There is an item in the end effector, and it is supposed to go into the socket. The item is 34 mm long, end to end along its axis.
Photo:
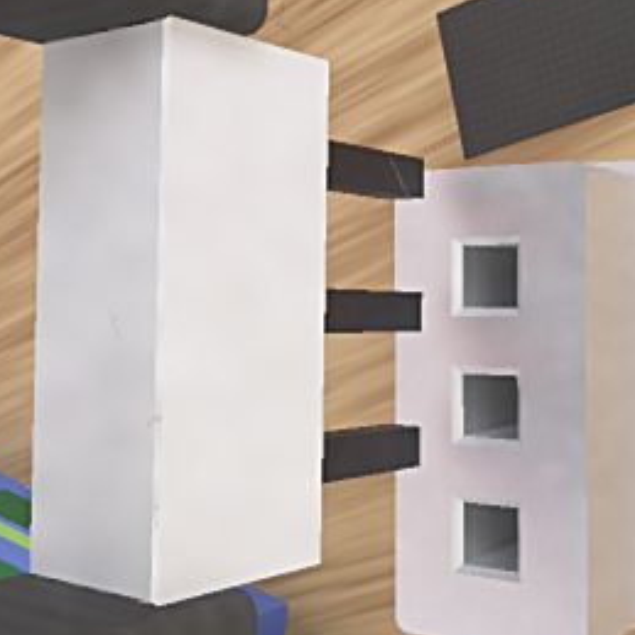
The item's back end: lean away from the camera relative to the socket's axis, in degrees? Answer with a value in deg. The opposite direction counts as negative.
+3
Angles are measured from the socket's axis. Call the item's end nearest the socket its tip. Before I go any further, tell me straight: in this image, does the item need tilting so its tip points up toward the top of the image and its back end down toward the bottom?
Yes
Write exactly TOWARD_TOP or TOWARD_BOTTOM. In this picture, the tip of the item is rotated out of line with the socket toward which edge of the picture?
TOWARD_BOTTOM
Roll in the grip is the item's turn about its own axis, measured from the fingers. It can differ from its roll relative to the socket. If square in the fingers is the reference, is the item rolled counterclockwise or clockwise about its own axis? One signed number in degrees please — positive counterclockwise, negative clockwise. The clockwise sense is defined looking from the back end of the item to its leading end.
0
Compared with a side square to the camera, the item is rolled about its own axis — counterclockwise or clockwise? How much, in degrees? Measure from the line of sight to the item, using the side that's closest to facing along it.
0°
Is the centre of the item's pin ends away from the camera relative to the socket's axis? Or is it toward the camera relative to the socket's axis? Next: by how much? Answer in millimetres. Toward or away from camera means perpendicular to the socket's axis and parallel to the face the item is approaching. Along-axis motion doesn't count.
Away, 4.3 mm
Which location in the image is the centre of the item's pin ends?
(406, 311)
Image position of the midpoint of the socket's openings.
(486, 407)
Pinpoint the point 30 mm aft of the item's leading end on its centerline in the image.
(141, 308)
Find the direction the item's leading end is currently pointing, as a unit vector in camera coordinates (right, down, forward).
[0.57, 0.03, 0.82]
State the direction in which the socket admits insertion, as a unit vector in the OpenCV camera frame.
[0.53, 0.00, 0.85]
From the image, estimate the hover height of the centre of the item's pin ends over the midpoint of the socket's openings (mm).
5.1 mm
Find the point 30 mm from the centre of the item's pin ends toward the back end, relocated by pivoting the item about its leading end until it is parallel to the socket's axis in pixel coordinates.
(157, 320)
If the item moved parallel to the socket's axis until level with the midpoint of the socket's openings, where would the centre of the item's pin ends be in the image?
(436, 310)
